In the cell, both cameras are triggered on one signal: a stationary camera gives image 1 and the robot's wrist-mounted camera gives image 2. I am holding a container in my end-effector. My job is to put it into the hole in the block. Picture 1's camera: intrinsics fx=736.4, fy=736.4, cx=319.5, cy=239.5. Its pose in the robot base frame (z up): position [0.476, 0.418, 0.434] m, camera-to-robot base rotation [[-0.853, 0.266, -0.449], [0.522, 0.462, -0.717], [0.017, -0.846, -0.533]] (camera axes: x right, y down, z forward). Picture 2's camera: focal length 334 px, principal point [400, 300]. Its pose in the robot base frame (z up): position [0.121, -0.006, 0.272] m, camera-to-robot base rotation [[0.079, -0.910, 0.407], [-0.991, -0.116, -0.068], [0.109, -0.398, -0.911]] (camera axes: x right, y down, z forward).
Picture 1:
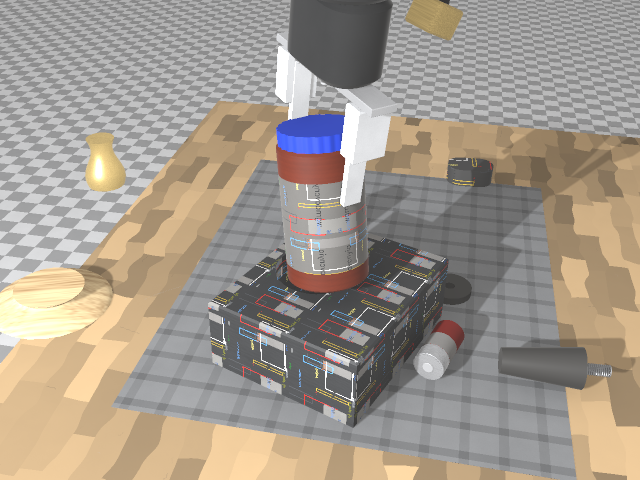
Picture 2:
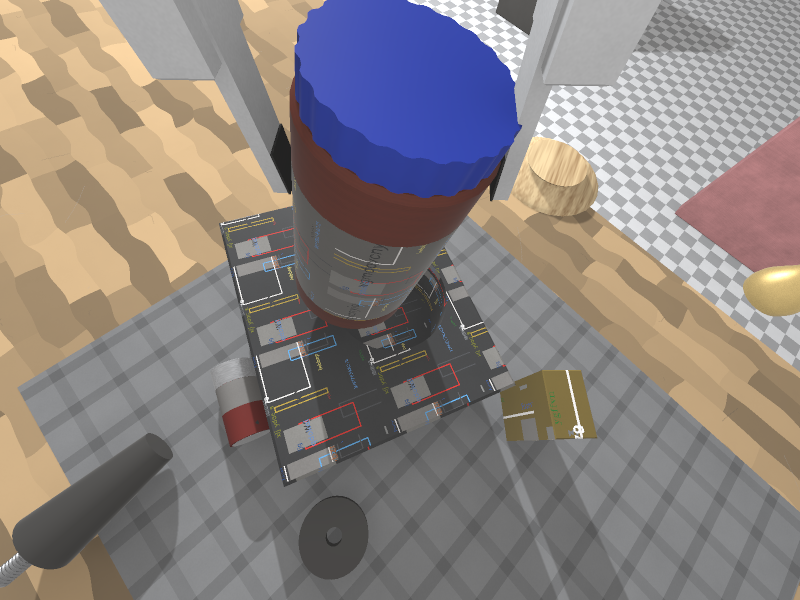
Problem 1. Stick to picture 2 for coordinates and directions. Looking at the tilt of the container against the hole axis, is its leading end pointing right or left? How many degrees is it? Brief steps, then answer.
Leading end at [353, 277]
50 mm back along its center line: [368, 229]
If it were straight, that would be at [350, 226]
The difference has a component of 17.5 px right
At about 2.22 px/mm, that's 17.5 / 2.22 = 7.9 mm
Its top leans asin(7.9 / 50) = 9° that way, so its leading end points left
So: Left, 9 degrees
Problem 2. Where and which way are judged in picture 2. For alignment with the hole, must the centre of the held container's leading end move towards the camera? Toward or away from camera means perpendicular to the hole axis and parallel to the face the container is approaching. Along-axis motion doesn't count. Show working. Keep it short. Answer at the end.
Picture 2: leading end at [353, 277], hole at [391, 295]
Picture 1: leading end at [328, 274], hole at [317, 269]
Let g be the gap along the axis, d the offset away from picture 2's camera, and s the offset to the right in picture 2
s ≈ -23.6 mm
In picture 2 it looks 5.9 mm out along the axis: 0.42 g + 0.9 d + 0.12 s = 5.9
In picture 1 it looks -3.9 mm out along the axis: 0.82 g - 0.32 d + 0.47 s = -3.9
Solving: g = 10.6 mm, d = 4.7 mm
So: Yes
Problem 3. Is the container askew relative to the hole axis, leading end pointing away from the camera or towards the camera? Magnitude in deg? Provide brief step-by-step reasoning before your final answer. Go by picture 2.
If it were straight, the container would be seen about 27° from end-on
It's seen about 27° from end-on
Its top leans 27 - 27 = 0°
So: 0 degrees
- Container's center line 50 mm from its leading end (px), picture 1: [324, 217]
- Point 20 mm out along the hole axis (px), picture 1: [317, 249]
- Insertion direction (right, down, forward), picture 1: [-0.02, 0.85, 0.53]
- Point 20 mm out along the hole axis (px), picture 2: [393, 280]
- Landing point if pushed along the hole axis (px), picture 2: [353, 284]
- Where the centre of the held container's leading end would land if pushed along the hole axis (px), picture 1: [328, 285]
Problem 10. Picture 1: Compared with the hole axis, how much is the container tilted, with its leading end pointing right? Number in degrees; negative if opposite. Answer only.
5
